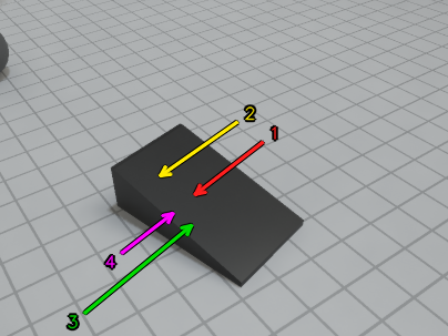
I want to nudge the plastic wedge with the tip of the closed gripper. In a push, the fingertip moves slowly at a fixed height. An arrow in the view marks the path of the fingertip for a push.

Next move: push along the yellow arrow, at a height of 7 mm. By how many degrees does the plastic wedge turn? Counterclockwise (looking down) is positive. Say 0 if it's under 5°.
34
